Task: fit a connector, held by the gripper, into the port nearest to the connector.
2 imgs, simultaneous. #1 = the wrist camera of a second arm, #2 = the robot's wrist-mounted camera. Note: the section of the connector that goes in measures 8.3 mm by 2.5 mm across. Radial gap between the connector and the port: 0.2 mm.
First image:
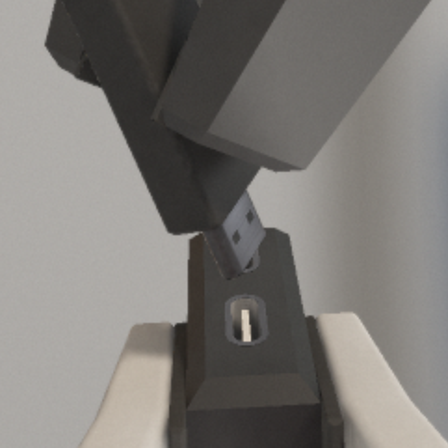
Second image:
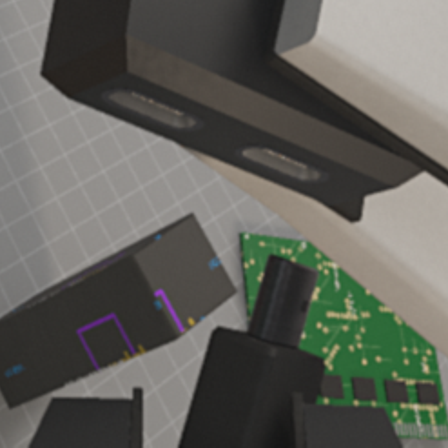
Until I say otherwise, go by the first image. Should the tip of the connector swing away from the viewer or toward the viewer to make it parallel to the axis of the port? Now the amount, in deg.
toward, 2°
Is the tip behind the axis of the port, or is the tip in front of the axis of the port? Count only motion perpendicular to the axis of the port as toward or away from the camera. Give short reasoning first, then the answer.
The first image: tip at (245, 256), port at (245, 319)
The second image: tip at (294, 261), port at (282, 164)
Let g be the gap along the axis, d the offset away from the first image's camera, and s the offset to the right in the first image
s ≈ 0.2 mm
In the first image it looks 6.1 mm out along the axis: 0.87 g + 0.5 d = 6.1
In the second image it looks 8.2 mm out along the axis: 0.94 g - 0.23 d - 0.26 s = 8.2
Solving: g = 8.3 mm, d = -2.2 mm
Final answer: in front
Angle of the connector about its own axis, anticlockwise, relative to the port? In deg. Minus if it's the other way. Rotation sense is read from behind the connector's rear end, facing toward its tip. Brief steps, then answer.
Across its tip, its midline runs from (235, 257) to (255, 254)
Matched to the port, that would run from (234, 260) to (256, 251)
So it's rolled about 28° clockwise
Final answer: -28
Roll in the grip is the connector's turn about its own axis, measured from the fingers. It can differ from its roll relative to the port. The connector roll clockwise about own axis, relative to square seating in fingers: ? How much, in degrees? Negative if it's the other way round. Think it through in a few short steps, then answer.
Across its tip, its midline runs from (235, 257) to (255, 254)
Square in the fingers, that would run from (238, 253) to (252, 258)
So it's rolled about 27° anticlockwise
Final answer: -27
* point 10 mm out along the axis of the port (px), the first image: (243, 230)
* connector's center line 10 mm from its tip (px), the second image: (262, 377)
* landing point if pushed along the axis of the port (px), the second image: (300, 171)
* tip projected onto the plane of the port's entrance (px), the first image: (247, 330)
